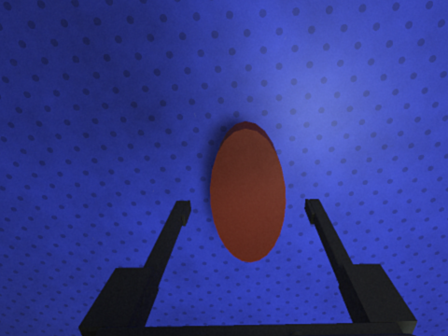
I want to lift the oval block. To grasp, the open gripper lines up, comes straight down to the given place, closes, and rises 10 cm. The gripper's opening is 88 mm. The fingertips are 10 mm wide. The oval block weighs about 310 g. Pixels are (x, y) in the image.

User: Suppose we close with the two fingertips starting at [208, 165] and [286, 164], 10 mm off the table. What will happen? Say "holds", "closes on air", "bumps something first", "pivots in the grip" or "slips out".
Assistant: holds
